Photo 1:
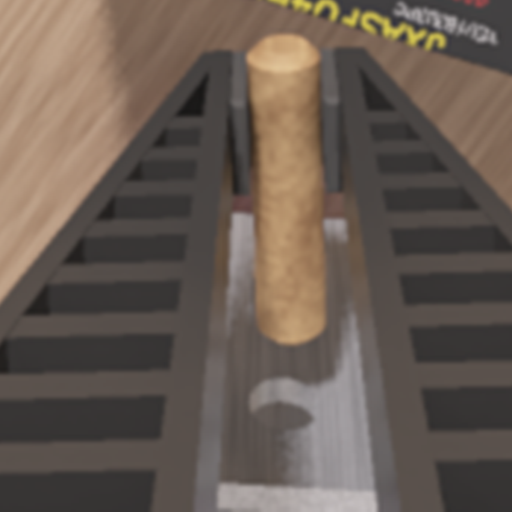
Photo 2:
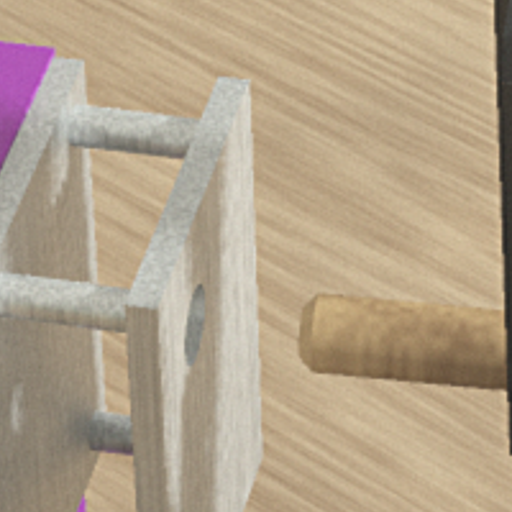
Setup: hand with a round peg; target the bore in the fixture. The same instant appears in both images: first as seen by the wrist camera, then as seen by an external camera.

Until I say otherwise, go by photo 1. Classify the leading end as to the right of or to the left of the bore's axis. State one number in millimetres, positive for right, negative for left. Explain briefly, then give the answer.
Leading end at (291, 330), bore at (284, 403)
Gap along the axis ≈ 12.5 mm
Pushed straight in, it lands at (284, 410)
Its miss has a component of 0.9 px right
Scale that way ≈ 7.43 px/mm
Offset = 0.9 / 7.43 = 0.1 mm
So: 0.1
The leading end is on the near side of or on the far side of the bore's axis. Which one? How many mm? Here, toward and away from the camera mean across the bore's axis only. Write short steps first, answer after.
Photo 1: leading end at (291, 330), bore at (284, 403)
Photo 2: leading end at (301, 331), bore at (195, 325)
Let g be the gap along the axis, d the offset away from photo 1's camera, and s the offset to the right in photo 1
s ≈ 0.1 mm
In photo 1 it looks 8.7 mm out along the axis: 0.76 g + 0.65 d = 8.7
In photo 2 it looks -0.9 mm across the axis (down is positive): 0.81 d + 0.59 s = -0.9
Solving: g = 12.5 mm, d = -1.2 mm
So: 1.2 mm to the near side
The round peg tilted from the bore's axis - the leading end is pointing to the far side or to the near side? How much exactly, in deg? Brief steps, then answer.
Leading end at (291, 330)
30 mm back along its center line: (285, 121)
If it were straight, that would be at (308, 125)
The difference has a component of 3.1 px to the far side
At about 3.92 px/mm, that's 3.1 / 3.92 = 0.8 mm
Its rear end leans asin(0.8 / 30) = 2° that way, so its leading end points to the near side
So: 2° to the near side
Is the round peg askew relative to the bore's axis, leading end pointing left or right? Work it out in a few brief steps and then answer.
Leading end at (291, 330)
30 mm back along its center line: (285, 121)
If it were straight, that would be at (308, 125)
The difference has a component of 23.6 px left
At about 7.94 px/mm, that's 23.6 / 7.94 = 3.0 mm
Its rear end leans asin(3.0 / 30) = 6° that way, so its leading end points right
So: right
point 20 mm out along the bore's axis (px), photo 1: (295, 275)
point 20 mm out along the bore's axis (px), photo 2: (366, 347)
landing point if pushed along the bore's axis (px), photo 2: (194, 317)
